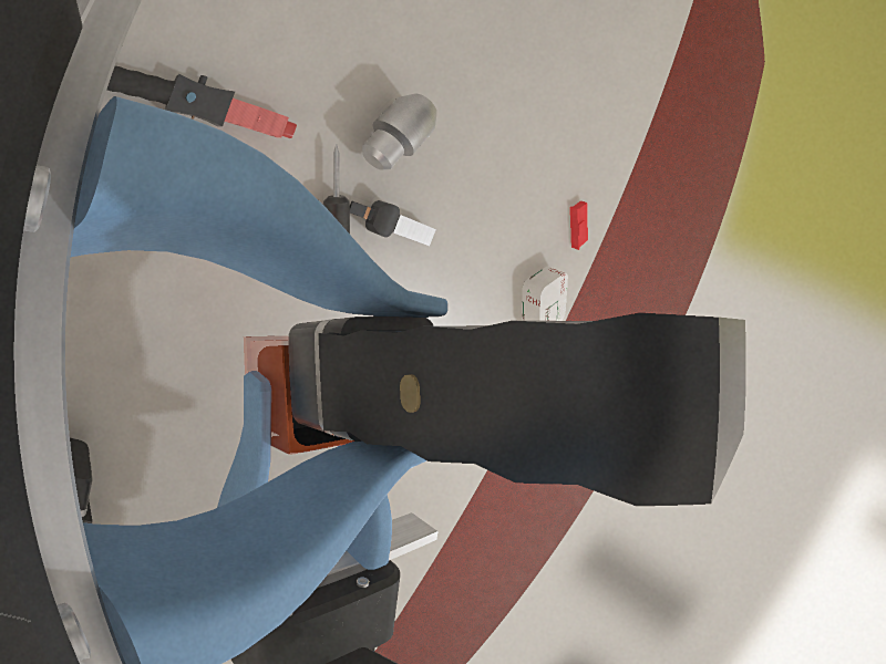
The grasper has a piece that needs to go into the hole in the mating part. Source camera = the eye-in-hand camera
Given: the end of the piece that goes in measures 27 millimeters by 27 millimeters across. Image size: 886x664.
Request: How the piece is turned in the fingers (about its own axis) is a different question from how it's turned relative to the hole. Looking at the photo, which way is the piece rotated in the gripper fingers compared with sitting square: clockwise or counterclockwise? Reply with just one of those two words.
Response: counterclockwise
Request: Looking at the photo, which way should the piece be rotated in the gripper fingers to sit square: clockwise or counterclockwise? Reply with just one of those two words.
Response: clockwise
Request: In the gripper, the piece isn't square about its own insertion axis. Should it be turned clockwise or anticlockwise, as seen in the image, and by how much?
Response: clockwise, 2°
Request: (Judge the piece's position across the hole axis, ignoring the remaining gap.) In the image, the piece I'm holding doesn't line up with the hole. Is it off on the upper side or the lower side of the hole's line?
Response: upper
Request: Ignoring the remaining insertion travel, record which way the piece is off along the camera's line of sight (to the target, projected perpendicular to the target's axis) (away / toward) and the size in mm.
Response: Toward, 4 mm
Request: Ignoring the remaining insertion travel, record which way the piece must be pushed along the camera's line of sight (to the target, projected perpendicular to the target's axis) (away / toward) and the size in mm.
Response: Away, 4 mm
